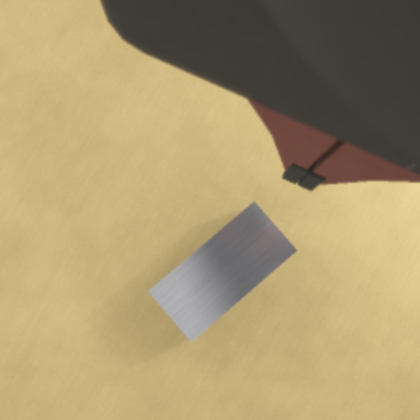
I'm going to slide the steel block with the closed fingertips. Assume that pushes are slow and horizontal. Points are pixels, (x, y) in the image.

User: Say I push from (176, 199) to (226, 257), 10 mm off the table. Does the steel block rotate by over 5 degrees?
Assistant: Yes
